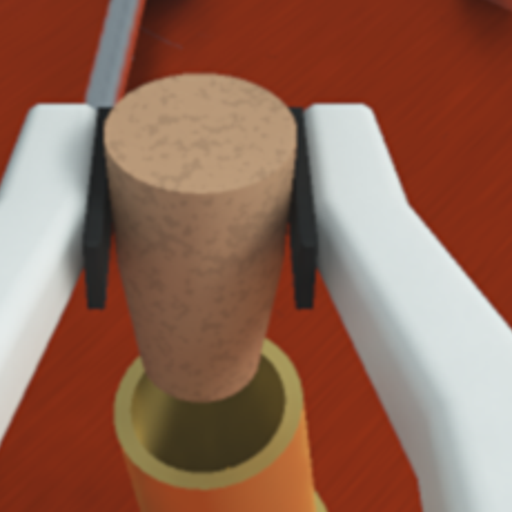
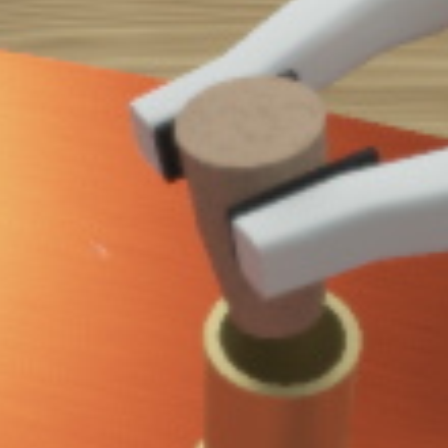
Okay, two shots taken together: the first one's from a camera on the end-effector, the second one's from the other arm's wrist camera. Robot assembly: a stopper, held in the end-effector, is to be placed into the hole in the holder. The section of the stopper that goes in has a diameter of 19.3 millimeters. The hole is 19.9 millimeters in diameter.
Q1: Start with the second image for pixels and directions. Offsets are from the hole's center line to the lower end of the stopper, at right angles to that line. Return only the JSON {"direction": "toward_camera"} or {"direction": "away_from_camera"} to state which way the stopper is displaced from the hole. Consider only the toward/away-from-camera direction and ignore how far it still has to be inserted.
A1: {"direction": "toward_camera"}
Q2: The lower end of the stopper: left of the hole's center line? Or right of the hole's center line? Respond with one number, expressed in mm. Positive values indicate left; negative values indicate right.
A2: 1
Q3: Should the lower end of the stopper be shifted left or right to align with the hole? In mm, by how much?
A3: Right, 1 mm
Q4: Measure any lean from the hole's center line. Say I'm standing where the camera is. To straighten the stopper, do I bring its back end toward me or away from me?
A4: Toward
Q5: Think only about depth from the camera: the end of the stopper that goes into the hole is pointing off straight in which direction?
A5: Toward the camera
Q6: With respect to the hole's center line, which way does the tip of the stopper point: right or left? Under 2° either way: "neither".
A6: Right
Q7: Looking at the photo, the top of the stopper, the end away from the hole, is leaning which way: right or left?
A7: left
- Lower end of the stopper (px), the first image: [200, 354]
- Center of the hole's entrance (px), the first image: [207, 402]
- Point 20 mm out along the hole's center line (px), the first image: [187, 304]
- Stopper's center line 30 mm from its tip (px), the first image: [200, 167]
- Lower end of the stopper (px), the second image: [276, 303]
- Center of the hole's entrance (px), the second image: [282, 336]
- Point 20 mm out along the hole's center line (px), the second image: [288, 246]
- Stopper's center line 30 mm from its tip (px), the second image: [253, 149]
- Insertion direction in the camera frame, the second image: [0.03, 0.52, 0.86]
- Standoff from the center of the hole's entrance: 8 mm
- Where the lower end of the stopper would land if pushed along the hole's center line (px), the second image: [274, 339]
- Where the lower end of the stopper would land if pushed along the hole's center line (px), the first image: [208, 392]
